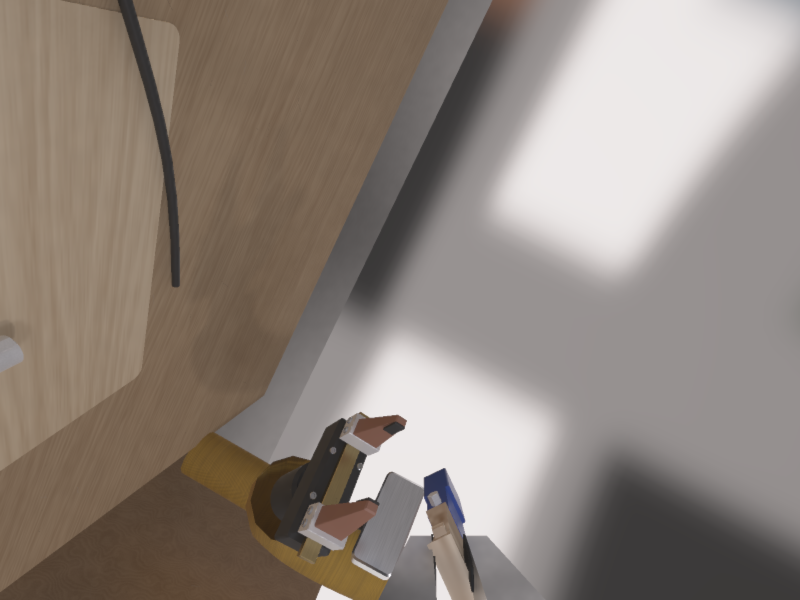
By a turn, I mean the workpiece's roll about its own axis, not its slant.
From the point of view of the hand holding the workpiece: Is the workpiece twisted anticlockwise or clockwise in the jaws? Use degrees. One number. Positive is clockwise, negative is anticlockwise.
-25
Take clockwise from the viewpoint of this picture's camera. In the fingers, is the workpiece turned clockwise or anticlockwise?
Anticlockwise
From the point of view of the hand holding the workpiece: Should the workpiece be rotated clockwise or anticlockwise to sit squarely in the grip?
Clockwise
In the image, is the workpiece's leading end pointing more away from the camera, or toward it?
Away
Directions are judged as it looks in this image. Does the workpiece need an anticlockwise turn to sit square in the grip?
No
